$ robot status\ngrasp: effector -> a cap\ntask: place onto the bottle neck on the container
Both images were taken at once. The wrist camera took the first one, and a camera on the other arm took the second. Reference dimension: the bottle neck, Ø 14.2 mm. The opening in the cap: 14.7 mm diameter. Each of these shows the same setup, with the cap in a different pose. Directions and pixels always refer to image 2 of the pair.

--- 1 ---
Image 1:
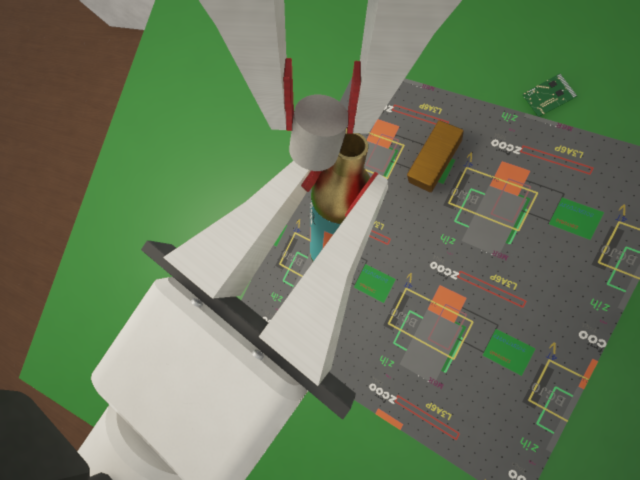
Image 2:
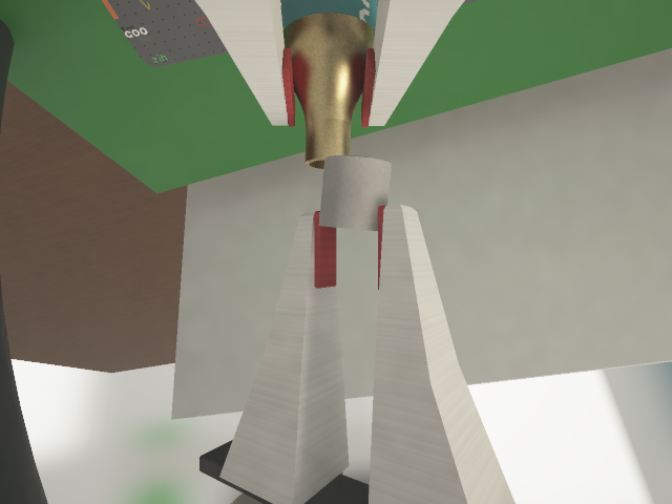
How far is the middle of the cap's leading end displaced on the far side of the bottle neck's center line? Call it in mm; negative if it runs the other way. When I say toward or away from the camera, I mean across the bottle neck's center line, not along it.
-12.3

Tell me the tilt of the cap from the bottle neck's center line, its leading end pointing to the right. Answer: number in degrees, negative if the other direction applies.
5

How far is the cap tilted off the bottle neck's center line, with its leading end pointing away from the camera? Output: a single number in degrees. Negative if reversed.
-6
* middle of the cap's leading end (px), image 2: [358, 161]
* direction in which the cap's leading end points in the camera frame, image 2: [0.09, -0.99, -0.08]
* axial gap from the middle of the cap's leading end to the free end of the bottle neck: 2.1 mm

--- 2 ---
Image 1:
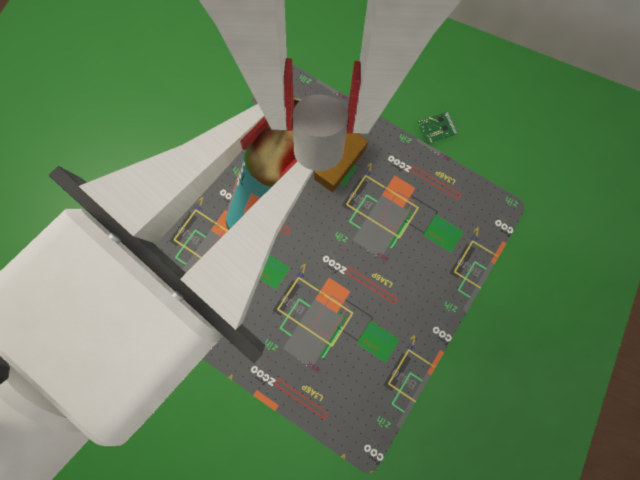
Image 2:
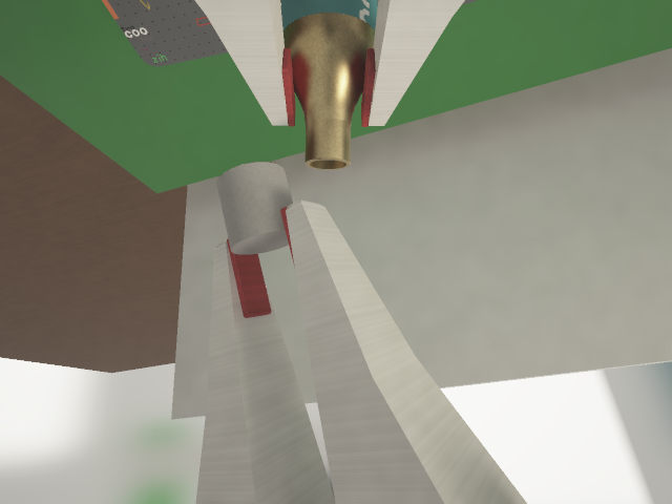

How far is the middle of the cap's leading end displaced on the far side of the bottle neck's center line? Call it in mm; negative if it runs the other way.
-13.7

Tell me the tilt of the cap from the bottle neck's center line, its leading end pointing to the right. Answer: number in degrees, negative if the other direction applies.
-14

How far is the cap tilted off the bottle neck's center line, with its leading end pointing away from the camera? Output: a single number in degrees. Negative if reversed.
12
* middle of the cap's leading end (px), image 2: [251, 178]
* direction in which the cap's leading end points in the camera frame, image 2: [-0.26, -0.94, 0.21]
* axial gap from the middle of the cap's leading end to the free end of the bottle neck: 7.7 mm

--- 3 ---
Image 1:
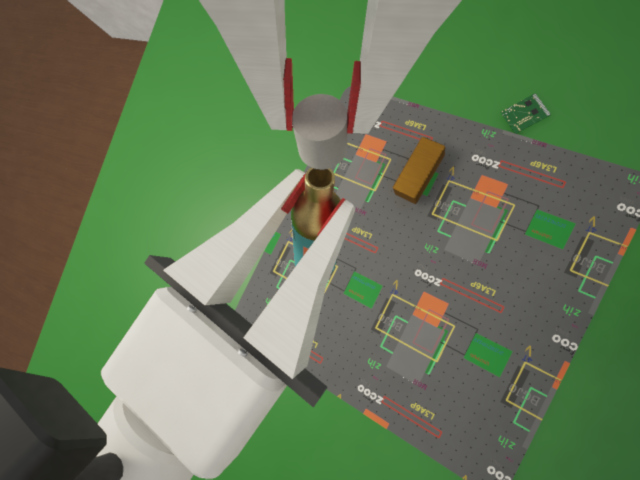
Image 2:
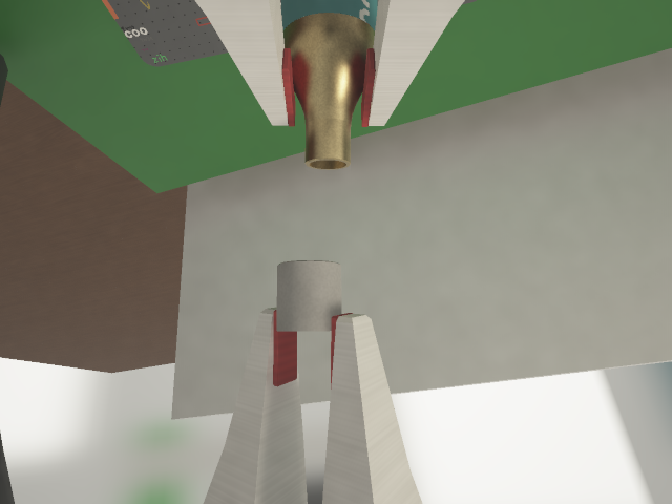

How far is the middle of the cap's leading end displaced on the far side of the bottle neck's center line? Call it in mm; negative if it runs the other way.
-6.6

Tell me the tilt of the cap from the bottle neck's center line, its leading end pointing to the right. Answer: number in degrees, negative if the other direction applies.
-1

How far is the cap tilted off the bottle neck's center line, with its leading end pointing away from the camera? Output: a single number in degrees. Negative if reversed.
9
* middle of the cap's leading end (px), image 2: [309, 265]
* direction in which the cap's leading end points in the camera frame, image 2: [-0.01, -0.98, 0.18]
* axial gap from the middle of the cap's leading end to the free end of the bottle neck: 31.2 mm

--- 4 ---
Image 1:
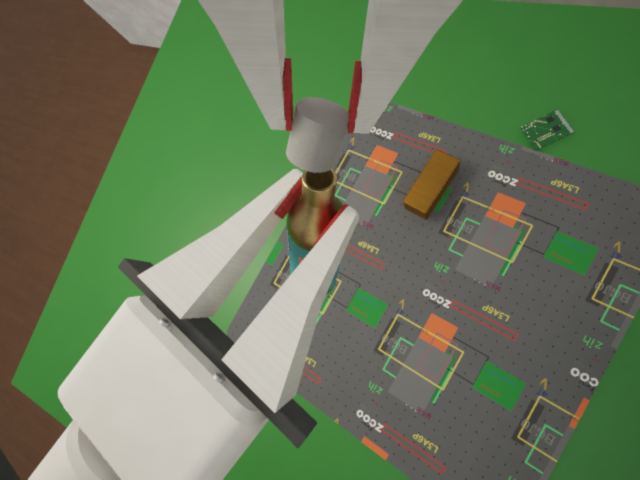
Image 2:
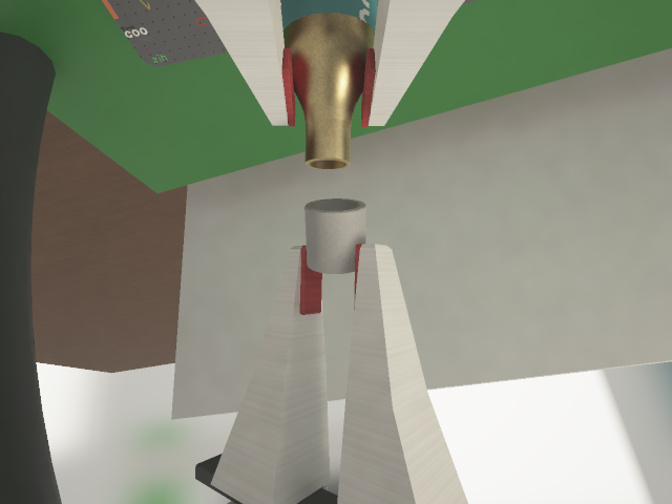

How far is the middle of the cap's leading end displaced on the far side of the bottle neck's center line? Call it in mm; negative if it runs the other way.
-3.1

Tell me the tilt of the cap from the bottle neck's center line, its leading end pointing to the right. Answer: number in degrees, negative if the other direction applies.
-1

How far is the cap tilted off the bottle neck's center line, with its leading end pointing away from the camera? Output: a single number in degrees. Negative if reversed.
-21
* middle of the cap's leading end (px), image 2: [335, 204]
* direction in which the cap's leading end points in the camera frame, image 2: [-0.02, -0.94, -0.34]
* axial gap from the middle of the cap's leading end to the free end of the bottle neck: 13.0 mm
